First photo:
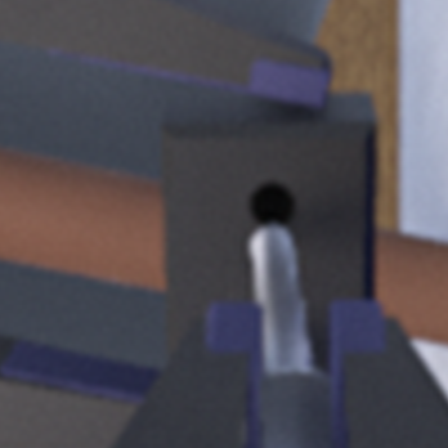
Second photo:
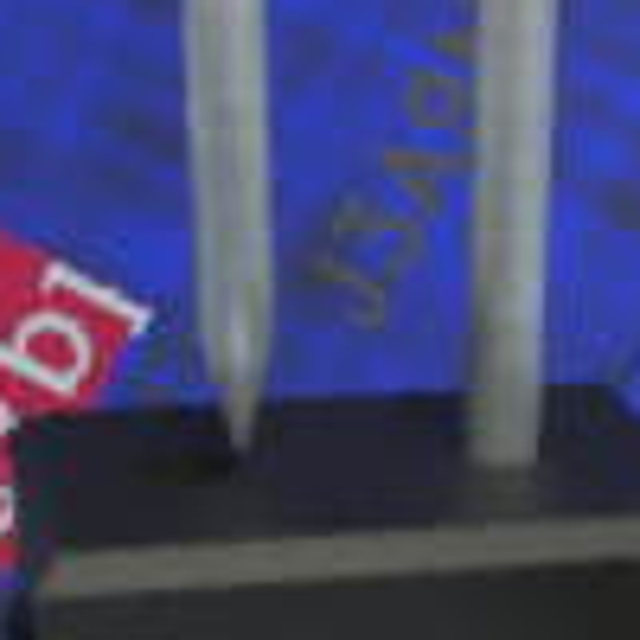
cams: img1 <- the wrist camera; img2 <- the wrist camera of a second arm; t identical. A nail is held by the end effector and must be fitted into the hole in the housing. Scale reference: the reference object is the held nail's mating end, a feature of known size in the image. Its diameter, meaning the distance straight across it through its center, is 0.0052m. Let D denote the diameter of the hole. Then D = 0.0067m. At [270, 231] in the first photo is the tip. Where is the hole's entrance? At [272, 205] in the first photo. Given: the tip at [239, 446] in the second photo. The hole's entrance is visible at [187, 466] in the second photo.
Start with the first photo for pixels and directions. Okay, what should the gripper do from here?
Swing the nail's tail end 2° left, pivoting on its tip. Move the nail 3.5 mm up in the image. Then slide it straight in.
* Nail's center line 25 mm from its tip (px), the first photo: [276, 278]
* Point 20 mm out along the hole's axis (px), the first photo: [270, 241]
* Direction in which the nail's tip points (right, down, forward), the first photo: [0.00, -0.31, 0.95]
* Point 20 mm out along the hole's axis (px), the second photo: [179, 168]
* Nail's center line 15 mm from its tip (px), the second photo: [231, 223]
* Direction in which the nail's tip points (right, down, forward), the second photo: [0.01, 0.92, 0.38]
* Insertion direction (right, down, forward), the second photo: [-0.01, 0.91, 0.42]
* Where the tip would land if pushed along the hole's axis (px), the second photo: [240, 464]
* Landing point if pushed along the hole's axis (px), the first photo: [270, 229]
